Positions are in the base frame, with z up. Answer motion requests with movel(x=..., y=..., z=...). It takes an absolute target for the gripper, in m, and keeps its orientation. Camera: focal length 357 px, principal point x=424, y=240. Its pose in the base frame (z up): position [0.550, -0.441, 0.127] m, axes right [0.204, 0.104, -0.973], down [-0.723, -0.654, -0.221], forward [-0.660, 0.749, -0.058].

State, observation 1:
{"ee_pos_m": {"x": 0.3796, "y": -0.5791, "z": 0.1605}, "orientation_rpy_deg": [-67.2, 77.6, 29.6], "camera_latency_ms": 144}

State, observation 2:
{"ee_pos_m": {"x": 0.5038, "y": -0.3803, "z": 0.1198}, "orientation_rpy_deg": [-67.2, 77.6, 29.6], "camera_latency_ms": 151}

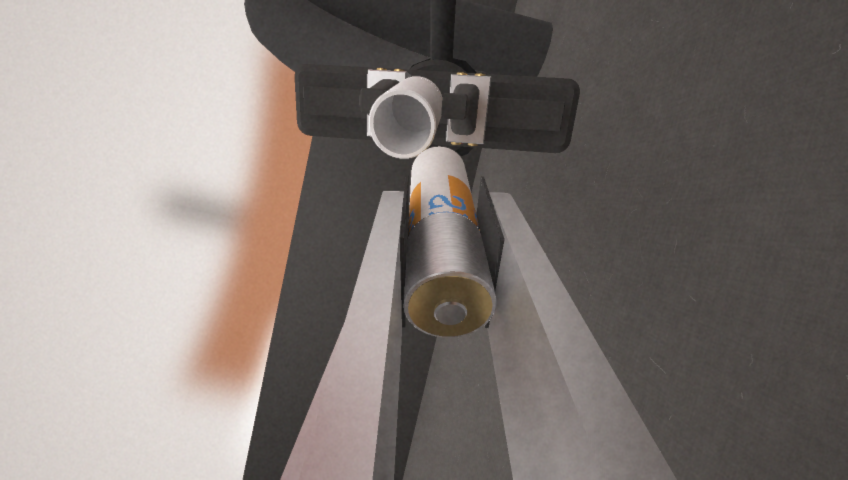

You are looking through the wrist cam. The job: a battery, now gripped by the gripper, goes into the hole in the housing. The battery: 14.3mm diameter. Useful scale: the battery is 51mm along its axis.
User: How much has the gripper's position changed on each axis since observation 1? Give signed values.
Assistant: {"x": 0.1242, "y": 0.1988, "z": -0.0407}

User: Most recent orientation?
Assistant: [-67.2, 77.6, 29.6]

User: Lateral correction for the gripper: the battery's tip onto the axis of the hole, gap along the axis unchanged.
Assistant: movel(x=0.5118, y=-0.3782, z=0.1322)
